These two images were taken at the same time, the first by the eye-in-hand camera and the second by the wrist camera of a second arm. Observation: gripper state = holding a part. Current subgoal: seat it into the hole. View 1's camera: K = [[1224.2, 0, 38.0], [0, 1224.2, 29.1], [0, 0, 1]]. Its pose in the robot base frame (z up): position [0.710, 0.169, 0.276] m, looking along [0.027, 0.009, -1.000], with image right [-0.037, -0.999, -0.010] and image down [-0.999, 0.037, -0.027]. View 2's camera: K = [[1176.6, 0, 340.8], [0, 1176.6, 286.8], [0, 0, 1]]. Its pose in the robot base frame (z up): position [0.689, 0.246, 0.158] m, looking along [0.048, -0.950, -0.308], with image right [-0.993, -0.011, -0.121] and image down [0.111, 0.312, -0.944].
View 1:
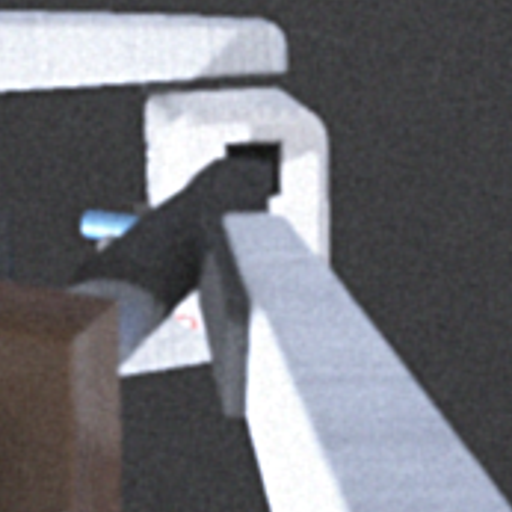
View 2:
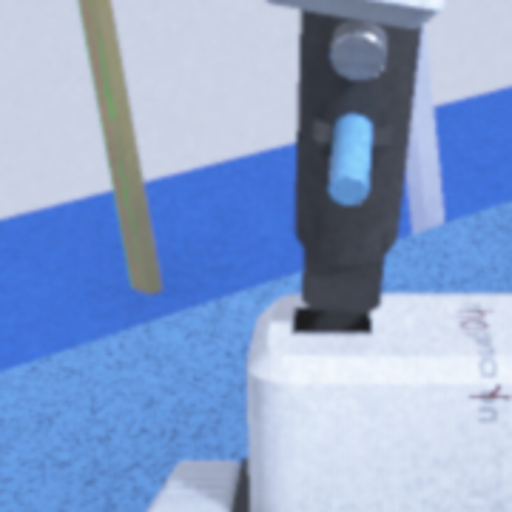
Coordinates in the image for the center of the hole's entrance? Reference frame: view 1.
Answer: (253, 169)

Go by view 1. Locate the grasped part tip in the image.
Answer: (248, 182)

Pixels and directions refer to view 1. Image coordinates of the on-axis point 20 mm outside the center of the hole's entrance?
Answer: (284, 207)

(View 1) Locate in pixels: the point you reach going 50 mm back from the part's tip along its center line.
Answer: (75, 334)

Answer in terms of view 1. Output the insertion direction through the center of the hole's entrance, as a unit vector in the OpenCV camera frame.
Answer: [0.00, -0.09, 1.00]

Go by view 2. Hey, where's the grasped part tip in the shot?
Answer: (341, 291)

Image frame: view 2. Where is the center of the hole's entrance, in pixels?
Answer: (332, 320)

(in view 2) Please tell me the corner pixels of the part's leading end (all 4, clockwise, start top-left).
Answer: (316, 270), (370, 274), (368, 313), (312, 309)

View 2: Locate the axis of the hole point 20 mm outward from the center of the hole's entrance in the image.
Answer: (331, 104)

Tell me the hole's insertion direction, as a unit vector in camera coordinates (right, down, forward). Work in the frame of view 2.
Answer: [0.00, 0.95, 0.31]

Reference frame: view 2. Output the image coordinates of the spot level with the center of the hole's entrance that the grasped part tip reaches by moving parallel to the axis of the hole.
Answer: (341, 324)

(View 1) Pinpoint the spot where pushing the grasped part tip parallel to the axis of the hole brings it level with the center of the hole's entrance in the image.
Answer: (244, 176)

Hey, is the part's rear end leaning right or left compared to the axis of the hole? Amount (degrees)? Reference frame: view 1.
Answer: left, 27°

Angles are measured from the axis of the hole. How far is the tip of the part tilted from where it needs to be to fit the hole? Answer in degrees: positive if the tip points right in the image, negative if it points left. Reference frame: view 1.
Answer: +27°

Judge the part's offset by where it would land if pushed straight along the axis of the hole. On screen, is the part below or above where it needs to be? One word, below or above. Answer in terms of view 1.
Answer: below

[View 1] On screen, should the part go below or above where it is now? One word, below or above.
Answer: above

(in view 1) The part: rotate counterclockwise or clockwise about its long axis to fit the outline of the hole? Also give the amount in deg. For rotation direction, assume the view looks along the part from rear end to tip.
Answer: counterclockwise, 2°

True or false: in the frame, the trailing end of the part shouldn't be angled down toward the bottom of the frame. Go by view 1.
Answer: True

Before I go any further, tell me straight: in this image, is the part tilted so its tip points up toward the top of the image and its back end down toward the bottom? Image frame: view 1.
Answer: Yes

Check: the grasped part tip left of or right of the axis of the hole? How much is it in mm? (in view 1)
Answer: left, 1.1 mm

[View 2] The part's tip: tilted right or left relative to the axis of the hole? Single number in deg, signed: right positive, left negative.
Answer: -3

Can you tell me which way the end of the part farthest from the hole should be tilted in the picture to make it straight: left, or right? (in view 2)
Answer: Left

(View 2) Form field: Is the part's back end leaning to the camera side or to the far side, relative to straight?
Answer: The back end leans 27° to the camera side.
